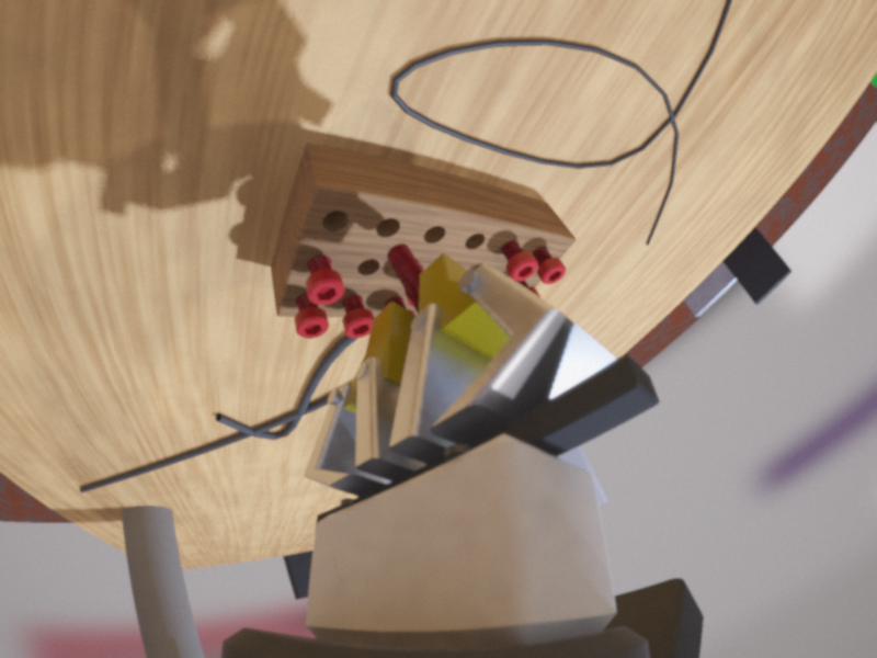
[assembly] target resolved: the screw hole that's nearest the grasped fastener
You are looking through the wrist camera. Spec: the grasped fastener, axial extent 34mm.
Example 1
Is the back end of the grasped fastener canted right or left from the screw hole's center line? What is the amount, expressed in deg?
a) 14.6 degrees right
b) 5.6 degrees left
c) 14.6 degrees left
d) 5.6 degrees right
d

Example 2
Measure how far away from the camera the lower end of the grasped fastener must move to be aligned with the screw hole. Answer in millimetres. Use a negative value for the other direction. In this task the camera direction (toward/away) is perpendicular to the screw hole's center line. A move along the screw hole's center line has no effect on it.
-0.2

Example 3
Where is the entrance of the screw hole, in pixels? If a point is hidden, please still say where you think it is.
[388, 228]

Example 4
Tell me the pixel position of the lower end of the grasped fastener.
[397, 252]

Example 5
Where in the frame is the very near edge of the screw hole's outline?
[384, 219]

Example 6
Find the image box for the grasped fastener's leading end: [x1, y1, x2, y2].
[386, 243, 409, 261]

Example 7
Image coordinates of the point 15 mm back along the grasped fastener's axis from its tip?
[416, 284]

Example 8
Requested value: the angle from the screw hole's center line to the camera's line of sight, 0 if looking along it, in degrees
44.0 degrees

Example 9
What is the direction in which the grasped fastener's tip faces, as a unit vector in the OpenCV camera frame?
[-0.43, -0.75, 0.50]

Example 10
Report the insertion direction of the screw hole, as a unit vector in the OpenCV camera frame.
[-0.35, -0.79, 0.50]

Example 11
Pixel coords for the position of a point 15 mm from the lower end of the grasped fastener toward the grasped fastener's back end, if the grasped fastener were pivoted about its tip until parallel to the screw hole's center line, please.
[412, 286]

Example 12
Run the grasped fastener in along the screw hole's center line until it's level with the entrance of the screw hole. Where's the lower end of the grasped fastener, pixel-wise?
[387, 228]
